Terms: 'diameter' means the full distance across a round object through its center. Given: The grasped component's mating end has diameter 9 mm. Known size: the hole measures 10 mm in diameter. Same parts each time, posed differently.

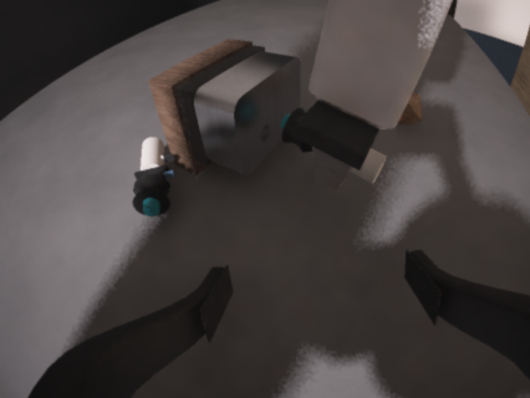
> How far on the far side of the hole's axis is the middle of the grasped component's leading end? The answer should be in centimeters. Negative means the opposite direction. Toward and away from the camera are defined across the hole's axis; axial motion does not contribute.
-0.10

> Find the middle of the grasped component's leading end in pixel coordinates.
(285, 121)

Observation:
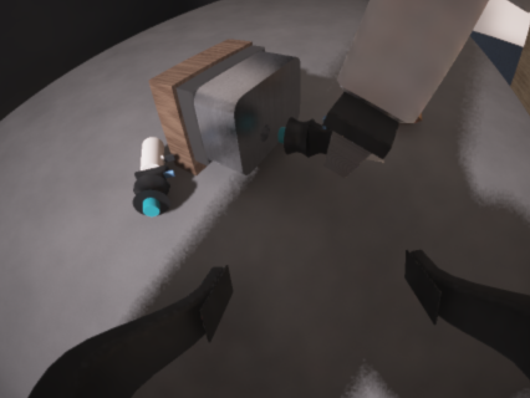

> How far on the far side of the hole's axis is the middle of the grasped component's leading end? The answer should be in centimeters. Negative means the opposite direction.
0.03

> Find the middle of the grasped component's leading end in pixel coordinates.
(280, 134)

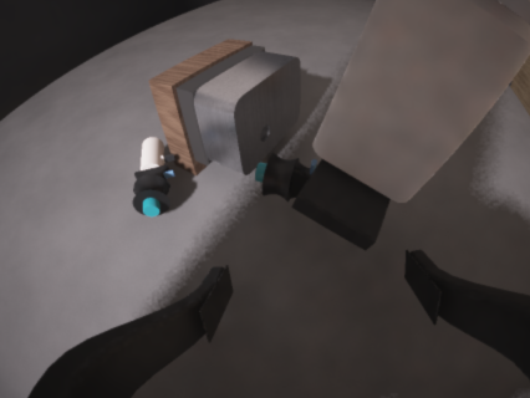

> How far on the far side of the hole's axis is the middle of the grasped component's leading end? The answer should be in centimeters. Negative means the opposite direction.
-2.15

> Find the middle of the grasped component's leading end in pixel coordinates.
(257, 171)

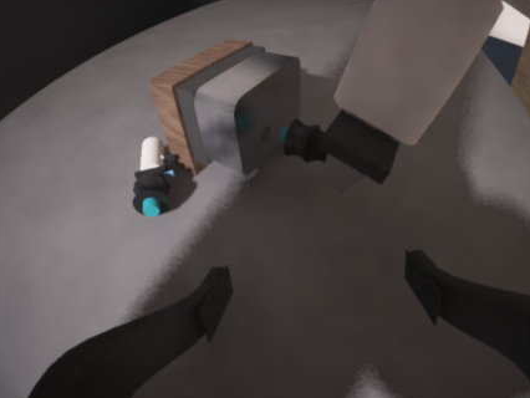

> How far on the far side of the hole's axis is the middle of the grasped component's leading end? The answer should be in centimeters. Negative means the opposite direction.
-0.06

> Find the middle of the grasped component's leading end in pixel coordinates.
(283, 134)
